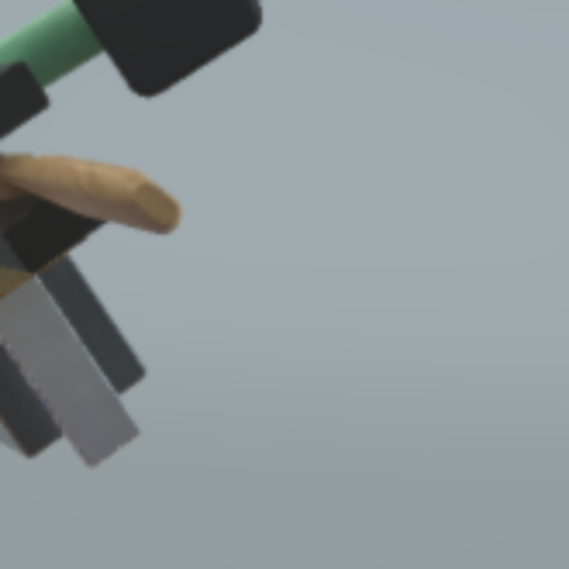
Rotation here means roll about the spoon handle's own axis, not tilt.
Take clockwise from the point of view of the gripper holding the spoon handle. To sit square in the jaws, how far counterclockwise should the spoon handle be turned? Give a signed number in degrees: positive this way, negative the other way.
20
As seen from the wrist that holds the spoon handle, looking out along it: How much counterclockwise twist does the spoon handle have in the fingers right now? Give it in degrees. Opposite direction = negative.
-20
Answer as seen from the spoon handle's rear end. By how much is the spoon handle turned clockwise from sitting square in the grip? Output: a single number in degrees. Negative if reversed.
20
